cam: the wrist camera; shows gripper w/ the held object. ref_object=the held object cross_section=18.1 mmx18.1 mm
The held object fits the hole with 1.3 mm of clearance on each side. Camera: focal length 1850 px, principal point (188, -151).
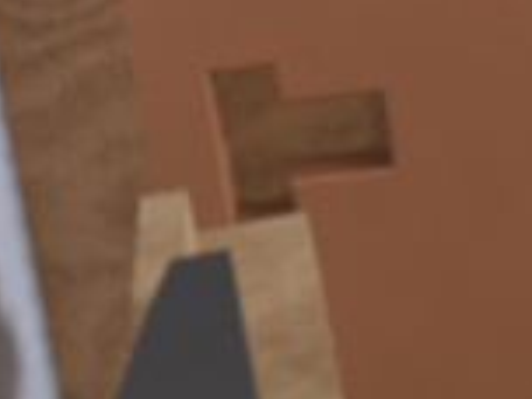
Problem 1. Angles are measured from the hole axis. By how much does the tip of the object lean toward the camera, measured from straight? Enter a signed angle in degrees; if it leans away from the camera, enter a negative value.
-6.4°

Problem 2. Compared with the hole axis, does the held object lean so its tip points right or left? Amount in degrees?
Left, 3.4 deg

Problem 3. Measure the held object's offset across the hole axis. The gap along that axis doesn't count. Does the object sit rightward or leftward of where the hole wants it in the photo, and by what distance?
Leftward, 7.7 mm

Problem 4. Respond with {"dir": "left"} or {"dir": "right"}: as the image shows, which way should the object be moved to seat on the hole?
{"dir": "right"}

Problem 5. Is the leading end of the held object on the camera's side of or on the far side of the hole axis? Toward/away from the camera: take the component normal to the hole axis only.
Far side

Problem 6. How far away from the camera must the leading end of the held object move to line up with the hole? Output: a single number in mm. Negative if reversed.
-5.7
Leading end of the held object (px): (234, 258)
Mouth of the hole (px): (304, 141)
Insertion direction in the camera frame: [0.06, -0.25, 0.97]
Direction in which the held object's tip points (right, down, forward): [0.00, -0.14, 0.99]
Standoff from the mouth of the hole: 20.8 mm
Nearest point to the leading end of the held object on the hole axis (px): (304, 215)
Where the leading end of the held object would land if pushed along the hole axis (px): (240, 181)
